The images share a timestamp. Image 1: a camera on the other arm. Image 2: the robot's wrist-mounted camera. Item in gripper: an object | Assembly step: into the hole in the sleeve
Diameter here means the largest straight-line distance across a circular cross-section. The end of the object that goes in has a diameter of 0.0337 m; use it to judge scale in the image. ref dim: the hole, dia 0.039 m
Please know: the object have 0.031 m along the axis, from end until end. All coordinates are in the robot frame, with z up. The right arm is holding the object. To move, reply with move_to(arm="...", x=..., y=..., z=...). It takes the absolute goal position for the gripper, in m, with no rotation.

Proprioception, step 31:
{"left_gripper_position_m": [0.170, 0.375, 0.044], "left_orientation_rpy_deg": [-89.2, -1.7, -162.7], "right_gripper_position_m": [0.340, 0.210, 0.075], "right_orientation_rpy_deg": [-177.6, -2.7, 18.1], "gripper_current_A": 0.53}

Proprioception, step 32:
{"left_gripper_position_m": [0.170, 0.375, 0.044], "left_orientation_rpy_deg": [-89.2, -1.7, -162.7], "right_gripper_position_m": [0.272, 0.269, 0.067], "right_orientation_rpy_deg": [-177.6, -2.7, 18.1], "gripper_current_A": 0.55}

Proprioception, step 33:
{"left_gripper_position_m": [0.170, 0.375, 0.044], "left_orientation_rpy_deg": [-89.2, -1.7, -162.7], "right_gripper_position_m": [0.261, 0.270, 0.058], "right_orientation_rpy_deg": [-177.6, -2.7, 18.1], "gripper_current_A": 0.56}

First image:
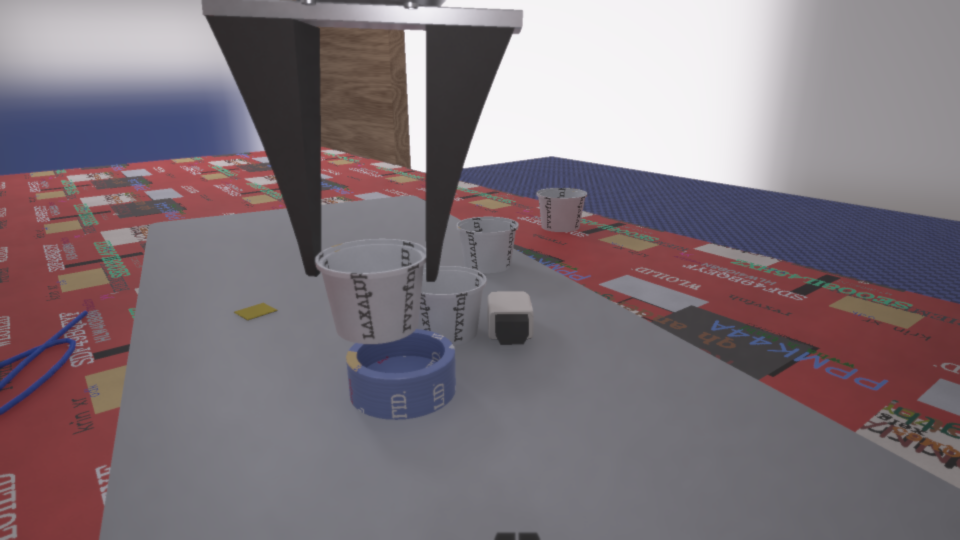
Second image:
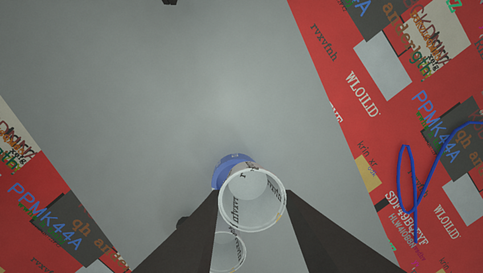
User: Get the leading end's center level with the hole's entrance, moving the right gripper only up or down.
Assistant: move_to(arm="right", x=0.261, y=0.270, z=0.041)

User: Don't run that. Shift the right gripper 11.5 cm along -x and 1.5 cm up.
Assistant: move_to(arm="right", x=0.146, y=0.270, z=0.073)

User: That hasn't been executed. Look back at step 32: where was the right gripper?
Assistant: [0.272, 0.269, 0.067]
